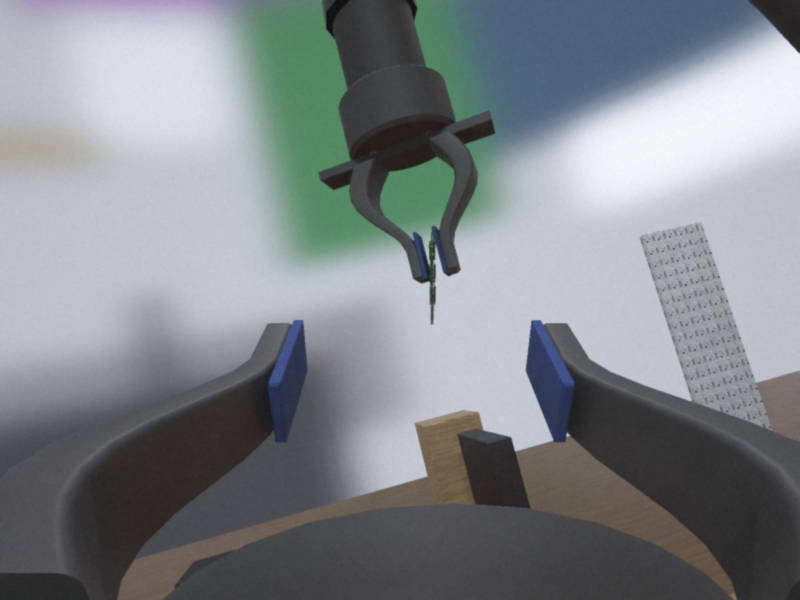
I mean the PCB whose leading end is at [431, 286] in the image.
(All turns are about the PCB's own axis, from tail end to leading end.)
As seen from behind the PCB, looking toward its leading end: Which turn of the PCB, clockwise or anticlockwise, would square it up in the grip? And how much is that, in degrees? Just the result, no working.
clockwise, 18°
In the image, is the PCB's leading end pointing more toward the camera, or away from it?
toward
